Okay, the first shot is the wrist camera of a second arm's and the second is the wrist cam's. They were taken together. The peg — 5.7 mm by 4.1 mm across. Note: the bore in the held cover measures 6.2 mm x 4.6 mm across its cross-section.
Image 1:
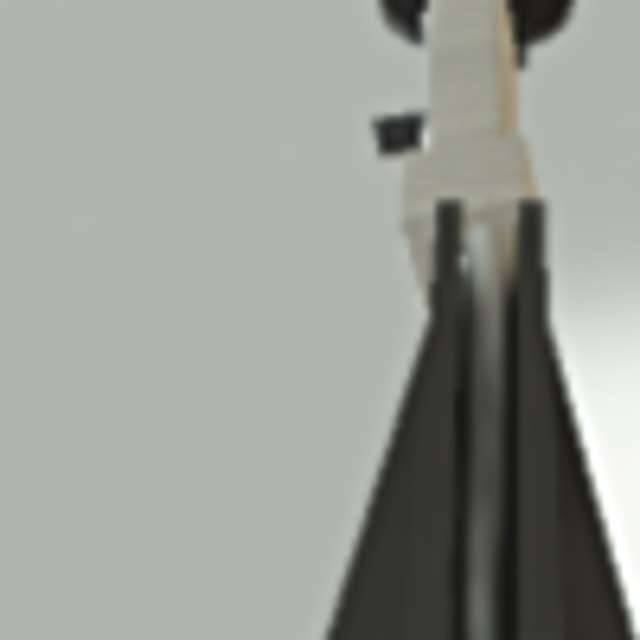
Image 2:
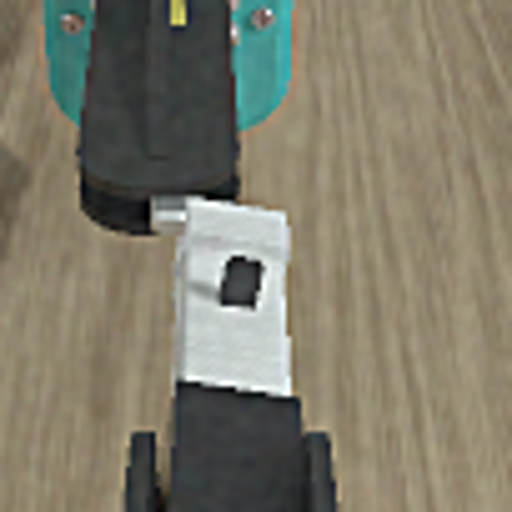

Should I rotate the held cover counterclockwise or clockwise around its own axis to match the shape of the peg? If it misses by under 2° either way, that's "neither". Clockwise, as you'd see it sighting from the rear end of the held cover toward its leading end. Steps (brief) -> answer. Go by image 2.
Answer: Across its leading end, its midline runs from (179, 234) to (278, 250)
Matched to the peg, that would run from (178, 243) to (279, 242)
So it's rolled about 11° clockwise
Answer: Counterclockwise
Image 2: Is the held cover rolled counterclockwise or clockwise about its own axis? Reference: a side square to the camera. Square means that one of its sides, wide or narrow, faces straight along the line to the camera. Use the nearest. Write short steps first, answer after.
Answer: Across its leading end, its midline runs from (179, 234) to (278, 250)
Square to the camera, that would run from (178, 242) to (279, 242)
So it's rolled about 11° clockwise
Answer: Clockwise
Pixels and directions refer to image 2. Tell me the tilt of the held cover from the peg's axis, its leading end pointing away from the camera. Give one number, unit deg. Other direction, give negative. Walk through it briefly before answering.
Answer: If it were straight, the held cover would be seen about 31° from end-on
It's seen about 29° from end-on
Its rear end leans 31 - 29 = 2° towards the camera, so its leading end points away from the camera
Answer: +2
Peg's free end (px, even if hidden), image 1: (490, 244)
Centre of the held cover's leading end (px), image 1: (476, 266)
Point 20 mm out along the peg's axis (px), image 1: (493, 114)
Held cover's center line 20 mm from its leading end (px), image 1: (474, 136)
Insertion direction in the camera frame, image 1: [0.00, 0.62, -0.79]
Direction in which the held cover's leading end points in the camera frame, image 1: [0.03, 0.64, -0.77]
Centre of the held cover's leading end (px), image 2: (229, 242)
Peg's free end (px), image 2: (171, 226)
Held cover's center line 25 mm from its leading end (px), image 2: (229, 345)
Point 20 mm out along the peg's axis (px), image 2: (171, 306)
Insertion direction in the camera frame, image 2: [-0.05, -0.65, 0.76]
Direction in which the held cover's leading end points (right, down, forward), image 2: [-0.02, -0.63, 0.78]
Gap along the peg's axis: 6.8 mm
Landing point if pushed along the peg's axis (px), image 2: (227, 217)
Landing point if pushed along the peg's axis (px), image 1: (474, 314)
